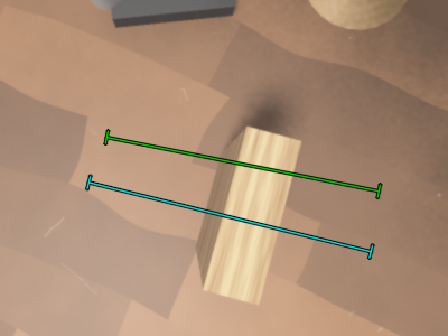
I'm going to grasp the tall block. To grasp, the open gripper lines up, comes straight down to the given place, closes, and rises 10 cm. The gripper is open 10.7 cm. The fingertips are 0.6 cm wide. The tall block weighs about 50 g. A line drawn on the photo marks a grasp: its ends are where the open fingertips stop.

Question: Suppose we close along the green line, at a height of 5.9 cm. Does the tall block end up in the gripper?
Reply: Yes
